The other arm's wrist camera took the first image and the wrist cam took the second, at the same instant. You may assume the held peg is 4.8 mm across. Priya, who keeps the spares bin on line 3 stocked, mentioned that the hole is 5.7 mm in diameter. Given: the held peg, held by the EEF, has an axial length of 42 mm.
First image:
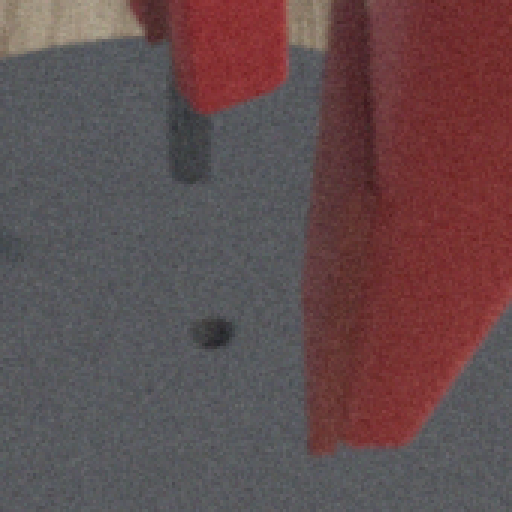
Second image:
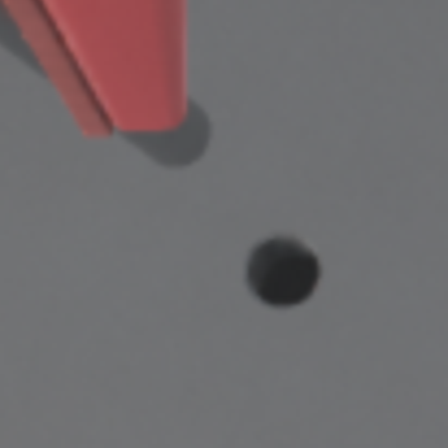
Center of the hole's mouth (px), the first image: [211, 331]
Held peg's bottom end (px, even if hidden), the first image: [189, 171]
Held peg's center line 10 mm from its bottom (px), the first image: [189, 112]
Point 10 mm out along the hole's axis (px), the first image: [210, 269]
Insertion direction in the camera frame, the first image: [0.01, 0.59, 0.81]
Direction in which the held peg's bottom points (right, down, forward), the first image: [-0.01, 0.41, 0.91]
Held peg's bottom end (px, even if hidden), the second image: [180, 136]
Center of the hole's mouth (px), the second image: [283, 270]
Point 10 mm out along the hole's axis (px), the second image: [266, 245]
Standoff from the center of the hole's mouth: 28.5 mm
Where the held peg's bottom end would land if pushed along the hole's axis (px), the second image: [241, 225]
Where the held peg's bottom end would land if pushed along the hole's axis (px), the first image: [193, 356]
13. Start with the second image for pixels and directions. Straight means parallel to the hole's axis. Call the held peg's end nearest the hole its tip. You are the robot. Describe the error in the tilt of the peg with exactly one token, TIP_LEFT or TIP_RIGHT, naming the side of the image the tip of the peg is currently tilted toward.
TIP_RIGHT
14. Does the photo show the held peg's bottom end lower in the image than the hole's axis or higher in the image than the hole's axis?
Higher
